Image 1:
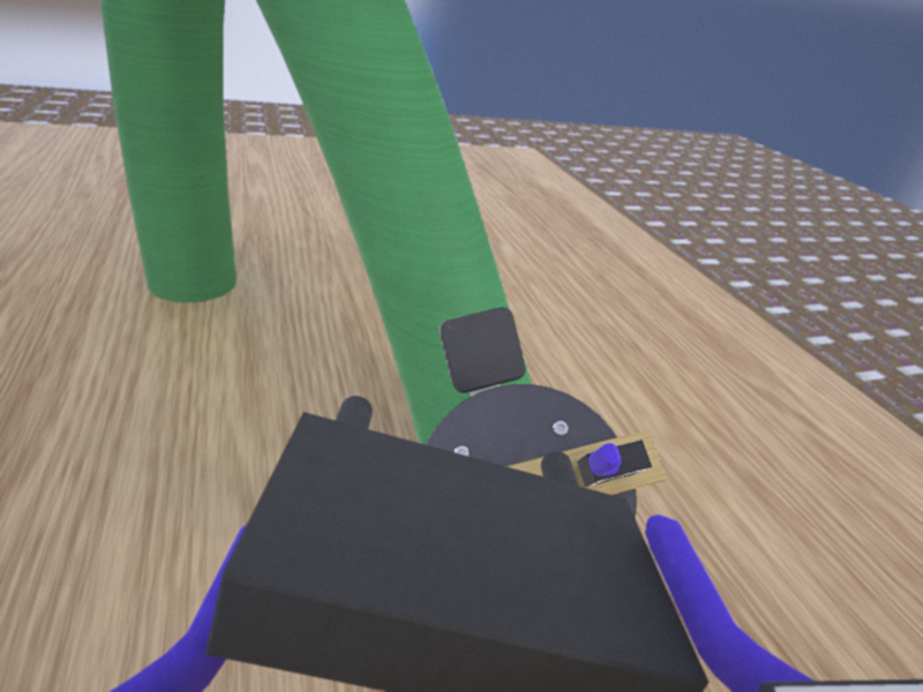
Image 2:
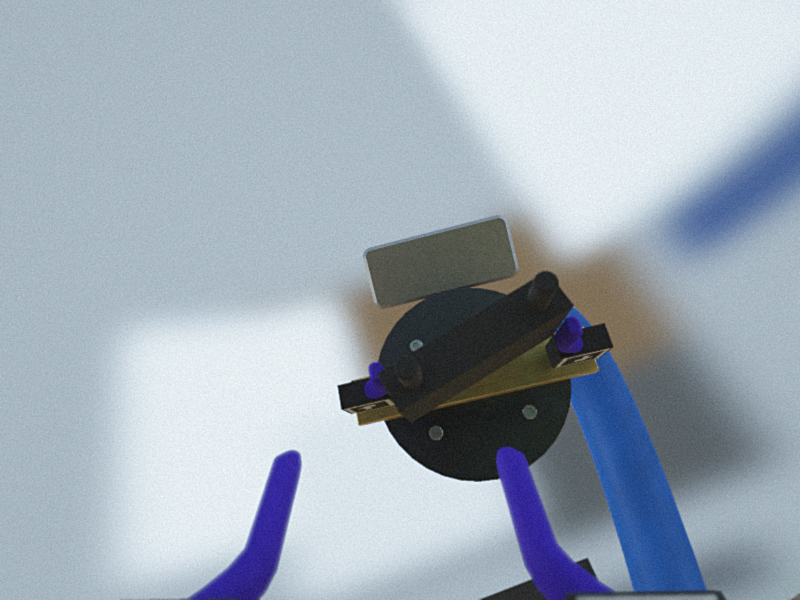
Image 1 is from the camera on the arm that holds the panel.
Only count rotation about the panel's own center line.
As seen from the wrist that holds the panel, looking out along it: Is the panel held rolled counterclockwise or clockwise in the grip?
clockwise
